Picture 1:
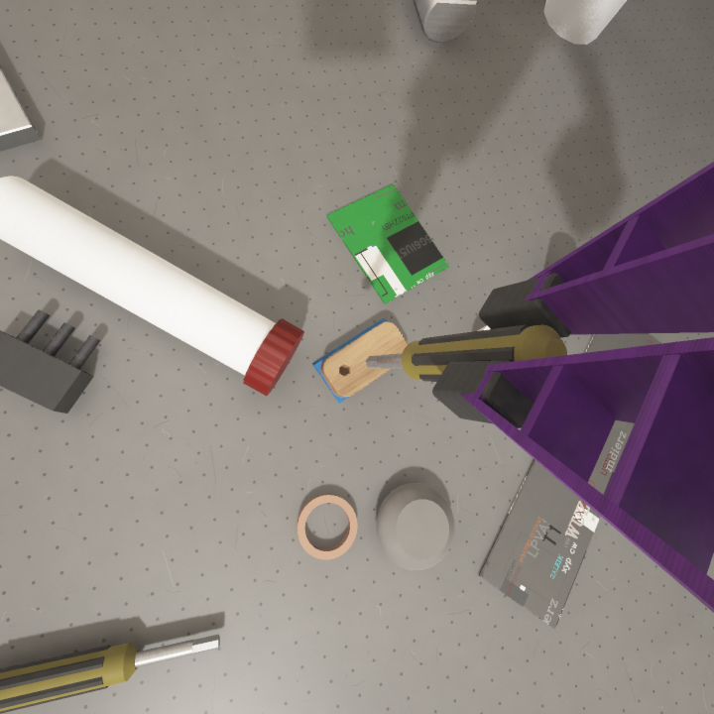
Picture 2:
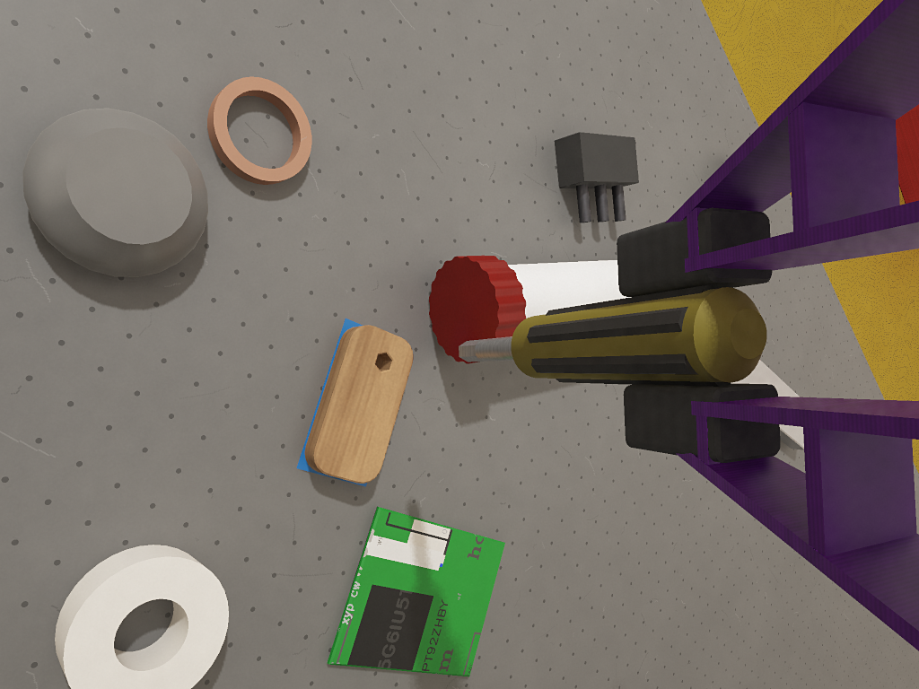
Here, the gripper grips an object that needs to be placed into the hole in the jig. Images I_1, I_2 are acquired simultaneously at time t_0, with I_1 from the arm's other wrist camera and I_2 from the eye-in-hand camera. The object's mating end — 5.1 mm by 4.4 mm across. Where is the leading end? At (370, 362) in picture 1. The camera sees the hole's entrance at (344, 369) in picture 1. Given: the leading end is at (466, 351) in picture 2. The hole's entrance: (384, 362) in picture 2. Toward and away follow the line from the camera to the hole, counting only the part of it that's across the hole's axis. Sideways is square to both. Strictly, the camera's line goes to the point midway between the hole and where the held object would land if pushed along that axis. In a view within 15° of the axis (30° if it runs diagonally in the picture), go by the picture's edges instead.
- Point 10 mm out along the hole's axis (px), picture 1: (350, 367)
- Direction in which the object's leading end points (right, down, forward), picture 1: [-0.41, 0.03, 0.91]
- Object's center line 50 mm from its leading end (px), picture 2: (587, 343)
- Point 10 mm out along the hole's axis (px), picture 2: (400, 361)
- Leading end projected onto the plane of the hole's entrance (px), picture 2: (383, 356)
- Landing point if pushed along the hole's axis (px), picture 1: (343, 373)
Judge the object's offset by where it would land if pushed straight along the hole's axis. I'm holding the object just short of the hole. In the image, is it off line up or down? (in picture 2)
up
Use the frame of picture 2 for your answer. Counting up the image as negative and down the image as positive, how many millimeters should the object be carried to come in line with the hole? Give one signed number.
+2 mm
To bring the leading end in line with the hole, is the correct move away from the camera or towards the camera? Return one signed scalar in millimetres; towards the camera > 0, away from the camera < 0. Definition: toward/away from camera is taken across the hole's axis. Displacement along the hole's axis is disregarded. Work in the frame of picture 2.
0
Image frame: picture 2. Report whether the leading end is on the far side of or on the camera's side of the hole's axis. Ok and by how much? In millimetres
0 mm
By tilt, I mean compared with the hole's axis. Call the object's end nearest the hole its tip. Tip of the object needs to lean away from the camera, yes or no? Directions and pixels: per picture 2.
No
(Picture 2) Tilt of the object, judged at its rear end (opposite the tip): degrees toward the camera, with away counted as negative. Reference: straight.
10°
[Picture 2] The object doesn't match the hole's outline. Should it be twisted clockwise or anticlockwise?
clockwise
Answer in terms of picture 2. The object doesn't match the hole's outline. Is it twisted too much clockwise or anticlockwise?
anticlockwise
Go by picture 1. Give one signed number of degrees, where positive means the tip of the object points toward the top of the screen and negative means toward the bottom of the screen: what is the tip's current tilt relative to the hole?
8
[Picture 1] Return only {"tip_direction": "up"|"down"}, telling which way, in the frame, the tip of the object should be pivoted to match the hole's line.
{"tip_direction": "down"}
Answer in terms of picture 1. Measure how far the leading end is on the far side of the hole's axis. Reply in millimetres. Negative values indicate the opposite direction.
-1
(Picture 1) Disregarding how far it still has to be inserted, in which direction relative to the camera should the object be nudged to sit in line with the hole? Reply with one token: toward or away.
away
